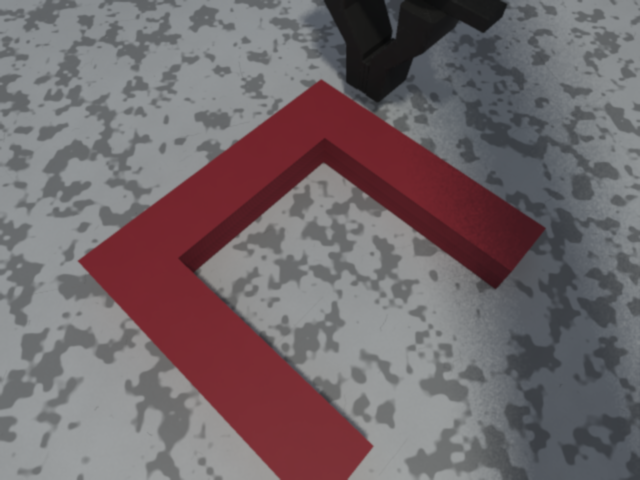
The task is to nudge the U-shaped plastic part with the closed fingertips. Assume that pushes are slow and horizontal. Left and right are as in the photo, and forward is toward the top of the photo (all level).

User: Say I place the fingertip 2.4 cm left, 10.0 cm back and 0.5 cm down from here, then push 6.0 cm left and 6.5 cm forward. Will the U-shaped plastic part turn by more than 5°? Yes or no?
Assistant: No
